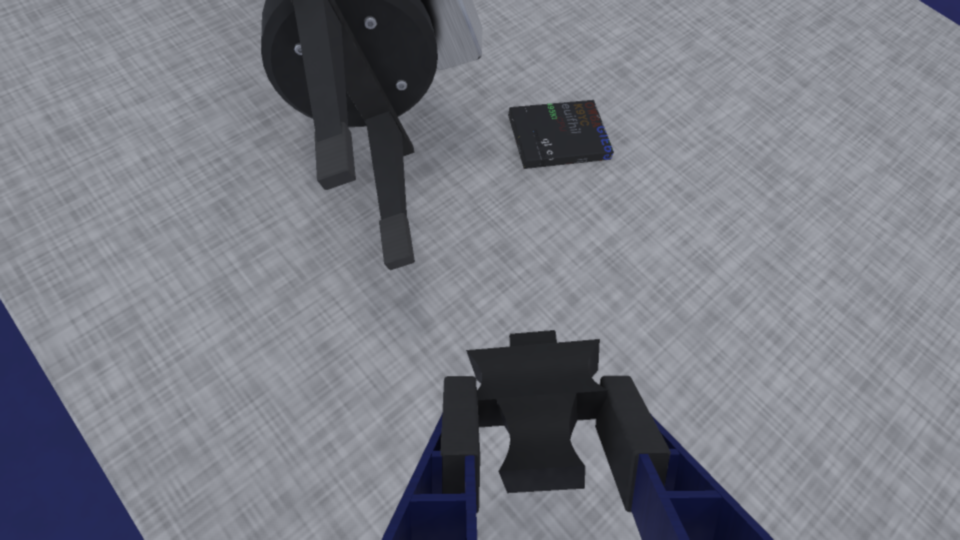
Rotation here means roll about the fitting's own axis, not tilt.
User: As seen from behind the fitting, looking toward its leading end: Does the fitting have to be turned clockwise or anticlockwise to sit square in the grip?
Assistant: Clockwise
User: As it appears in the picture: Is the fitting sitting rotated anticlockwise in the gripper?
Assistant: Yes
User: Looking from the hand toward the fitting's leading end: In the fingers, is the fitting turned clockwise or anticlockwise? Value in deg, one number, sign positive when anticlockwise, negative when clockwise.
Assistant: 10
